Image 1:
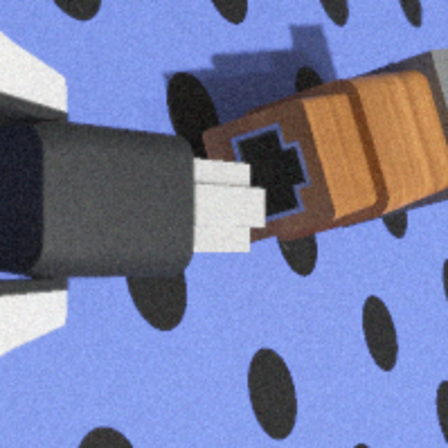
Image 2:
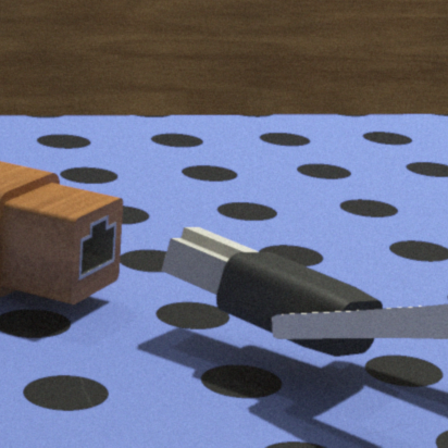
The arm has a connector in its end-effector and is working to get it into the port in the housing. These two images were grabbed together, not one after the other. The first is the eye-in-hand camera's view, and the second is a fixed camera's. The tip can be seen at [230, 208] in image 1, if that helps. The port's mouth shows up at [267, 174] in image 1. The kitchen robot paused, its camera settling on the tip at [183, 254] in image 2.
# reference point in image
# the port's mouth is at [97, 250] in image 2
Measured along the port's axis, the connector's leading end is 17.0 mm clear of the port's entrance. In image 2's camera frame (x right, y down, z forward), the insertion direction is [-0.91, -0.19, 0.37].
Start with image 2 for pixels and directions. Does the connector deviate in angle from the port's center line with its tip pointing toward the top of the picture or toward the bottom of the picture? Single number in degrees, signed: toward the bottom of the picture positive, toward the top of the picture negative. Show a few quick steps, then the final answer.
Tip at [183, 254]
30 mm back along its center line: [309, 307]
If it were straight, that would be at [326, 287]
The difference has a component of 23.6 px toward the bottom of the picture
At about 5.46 px/mm, that's 23.6 / 5.46 = 4.3 mm
Its tail end leans asin(4.3 / 30) = 8° that way, so its tip points toward the top of the picture
So: -8
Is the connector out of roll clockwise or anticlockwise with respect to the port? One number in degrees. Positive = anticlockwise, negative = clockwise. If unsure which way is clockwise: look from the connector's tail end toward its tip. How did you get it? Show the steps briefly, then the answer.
Across its tip, its midline runs from [177, 275] to [189, 232]
Matched to the port, that would run from [180, 275] to [186, 232]
So it's rolled about 13° clockwise
So: -13
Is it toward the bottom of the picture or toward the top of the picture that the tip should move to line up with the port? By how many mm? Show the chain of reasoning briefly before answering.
Tip at [183, 254], port at [97, 250]
Gap along the axis ≈ 17.0 mm
Pushed straight in, it lands at [106, 236]
Its miss has a component of 16.0 px toward the top of the picture
Scale that way ≈ 5.12 px/mm
Offset = 16.0 / 5.12 = 3.1 mm
So: Down, 3.1 mm
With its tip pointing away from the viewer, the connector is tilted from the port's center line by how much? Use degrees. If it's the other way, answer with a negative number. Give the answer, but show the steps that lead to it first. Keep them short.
If it were straight, the connector would be seen about 65° from end-on
It's seen about 56° from end-on
Its tail end leans 65 - 56 = 9° toward the viewer, so its tip points away from the viewer
So: 9
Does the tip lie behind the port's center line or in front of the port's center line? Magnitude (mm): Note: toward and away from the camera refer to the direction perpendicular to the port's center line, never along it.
Behind, 2.2 mm
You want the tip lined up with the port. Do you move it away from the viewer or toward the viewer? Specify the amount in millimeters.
Toward, 2.2 mm
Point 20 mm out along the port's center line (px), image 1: [200, 192]
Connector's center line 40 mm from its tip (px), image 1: [13, 198]
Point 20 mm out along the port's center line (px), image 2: [188, 272]
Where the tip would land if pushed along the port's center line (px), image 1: [285, 191]
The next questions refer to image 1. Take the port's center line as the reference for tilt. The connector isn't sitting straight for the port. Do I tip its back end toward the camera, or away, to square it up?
Toward
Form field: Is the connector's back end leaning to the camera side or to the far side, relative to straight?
The back end leans 5° to the far side.
